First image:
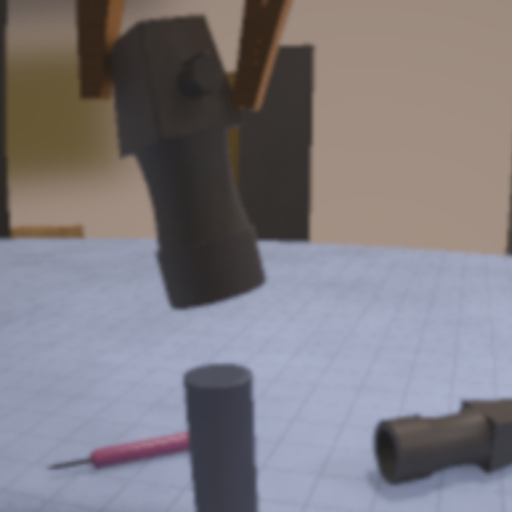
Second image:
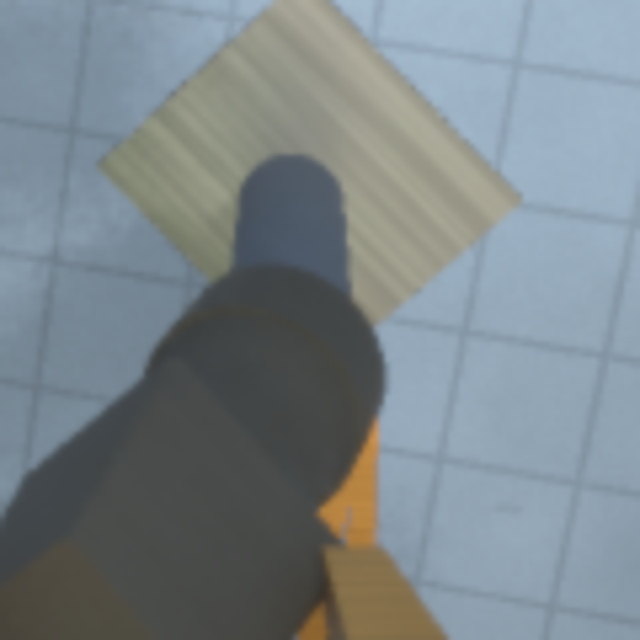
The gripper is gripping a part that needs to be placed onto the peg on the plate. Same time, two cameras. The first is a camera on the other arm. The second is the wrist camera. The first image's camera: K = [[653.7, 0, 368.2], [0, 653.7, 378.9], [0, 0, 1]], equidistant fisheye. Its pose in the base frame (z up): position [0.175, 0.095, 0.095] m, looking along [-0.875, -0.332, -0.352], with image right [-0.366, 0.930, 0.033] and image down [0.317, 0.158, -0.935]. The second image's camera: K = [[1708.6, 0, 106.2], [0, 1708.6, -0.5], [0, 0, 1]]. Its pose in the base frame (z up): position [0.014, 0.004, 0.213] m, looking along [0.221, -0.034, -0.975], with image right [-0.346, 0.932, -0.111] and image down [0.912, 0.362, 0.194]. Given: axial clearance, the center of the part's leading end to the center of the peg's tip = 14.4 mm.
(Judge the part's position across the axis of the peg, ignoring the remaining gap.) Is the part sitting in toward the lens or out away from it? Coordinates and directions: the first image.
out

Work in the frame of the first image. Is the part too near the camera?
No

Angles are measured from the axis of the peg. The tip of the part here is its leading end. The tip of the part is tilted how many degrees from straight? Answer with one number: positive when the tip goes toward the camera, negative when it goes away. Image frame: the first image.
+3°

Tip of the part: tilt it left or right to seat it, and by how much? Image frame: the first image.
Left by 13°

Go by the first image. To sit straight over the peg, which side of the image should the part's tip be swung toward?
Left

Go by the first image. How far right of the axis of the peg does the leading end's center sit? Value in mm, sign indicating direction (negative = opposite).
0.7
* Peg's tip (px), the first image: (218, 374)
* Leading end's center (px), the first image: (218, 294)
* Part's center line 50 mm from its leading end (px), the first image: (158, 42)
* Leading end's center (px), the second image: (280, 365)
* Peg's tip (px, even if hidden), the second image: (288, 360)
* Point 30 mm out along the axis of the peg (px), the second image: (285, 505)
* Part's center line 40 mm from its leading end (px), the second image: (139, 586)
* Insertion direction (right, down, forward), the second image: [0.11, -0.19, 0.97]
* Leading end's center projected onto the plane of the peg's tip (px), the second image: (282, 306)
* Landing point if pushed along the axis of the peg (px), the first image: (221, 365)
